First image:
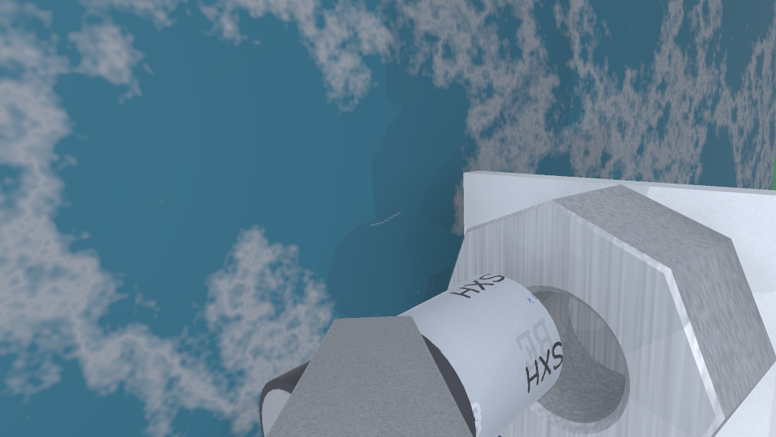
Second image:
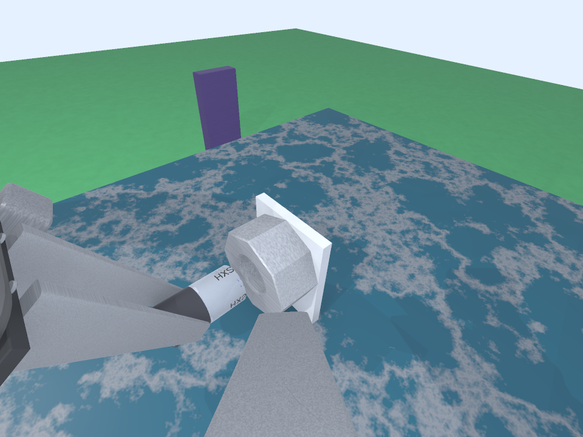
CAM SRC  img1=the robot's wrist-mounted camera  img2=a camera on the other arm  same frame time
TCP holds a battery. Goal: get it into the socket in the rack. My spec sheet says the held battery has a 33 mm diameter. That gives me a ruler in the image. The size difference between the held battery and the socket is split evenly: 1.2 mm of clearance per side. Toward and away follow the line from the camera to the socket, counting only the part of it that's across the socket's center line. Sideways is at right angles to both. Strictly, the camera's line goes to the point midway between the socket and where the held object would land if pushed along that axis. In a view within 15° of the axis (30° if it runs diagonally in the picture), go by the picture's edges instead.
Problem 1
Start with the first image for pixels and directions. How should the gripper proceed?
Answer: Swing the battery's back end 6° up in the image, pivoting on its leading end. Shift the battery 10.9 mm down in the image. Then guide it straight in.
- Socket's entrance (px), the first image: (554, 358)
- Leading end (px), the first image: (503, 334)
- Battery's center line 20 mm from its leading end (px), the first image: (454, 368)
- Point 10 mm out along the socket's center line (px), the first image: (531, 371)
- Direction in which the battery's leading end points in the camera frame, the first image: [0.73, -0.22, 0.65]
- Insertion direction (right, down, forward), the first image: [0.79, -0.14, 0.60]
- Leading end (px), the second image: (233, 282)
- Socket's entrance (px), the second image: (251, 275)
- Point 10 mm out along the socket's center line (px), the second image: (240, 281)
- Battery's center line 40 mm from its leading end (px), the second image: (190, 310)
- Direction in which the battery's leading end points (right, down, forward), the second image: [0.69, -0.39, 0.61]
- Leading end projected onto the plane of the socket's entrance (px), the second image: (245, 275)
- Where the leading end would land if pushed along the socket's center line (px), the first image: (531, 321)
